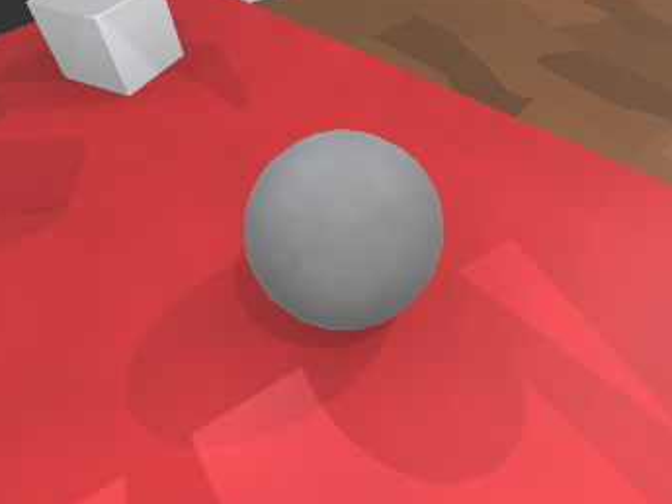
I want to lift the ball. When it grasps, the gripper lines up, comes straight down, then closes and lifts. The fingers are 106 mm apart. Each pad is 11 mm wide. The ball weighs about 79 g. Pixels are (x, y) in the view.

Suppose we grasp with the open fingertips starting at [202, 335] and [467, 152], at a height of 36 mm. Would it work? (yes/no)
yes
